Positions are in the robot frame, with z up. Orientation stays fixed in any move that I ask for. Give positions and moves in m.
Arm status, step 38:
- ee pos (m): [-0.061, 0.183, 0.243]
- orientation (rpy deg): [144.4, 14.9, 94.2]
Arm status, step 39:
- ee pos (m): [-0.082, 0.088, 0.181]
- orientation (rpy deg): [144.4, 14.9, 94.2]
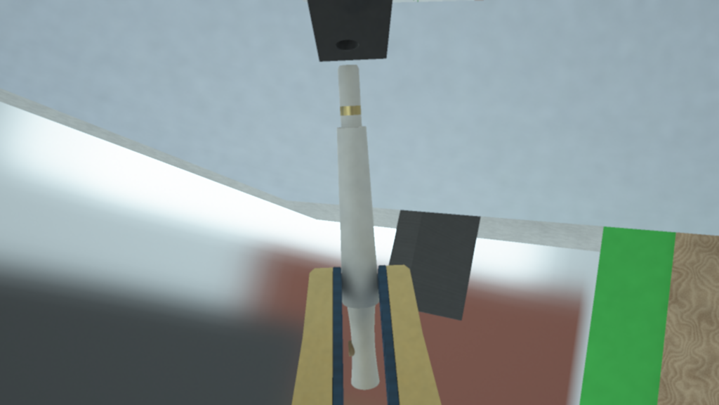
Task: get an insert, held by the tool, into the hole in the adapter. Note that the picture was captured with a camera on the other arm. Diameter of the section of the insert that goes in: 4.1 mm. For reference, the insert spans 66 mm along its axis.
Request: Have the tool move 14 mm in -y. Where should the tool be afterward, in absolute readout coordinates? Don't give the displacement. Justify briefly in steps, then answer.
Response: Now at [-0.082, 0.088, 0.181]
Move by [0.000, -0.014, 0.000]
x: -0.082 + 0.000 = -0.082
y: 0.088 - 0.014 = 0.074
z: 0.181 + 0.000 = 0.181
Answer: [-0.082, 0.074, 0.181]
